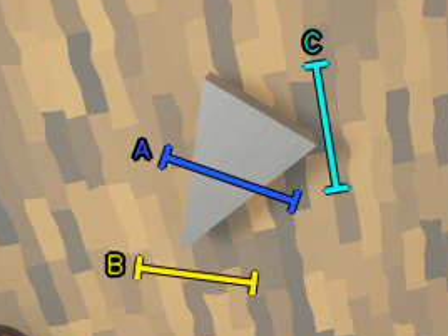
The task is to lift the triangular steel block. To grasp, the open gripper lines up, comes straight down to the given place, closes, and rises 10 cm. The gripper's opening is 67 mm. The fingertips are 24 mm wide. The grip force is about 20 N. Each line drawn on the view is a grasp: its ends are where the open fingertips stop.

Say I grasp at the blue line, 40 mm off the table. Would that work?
No.
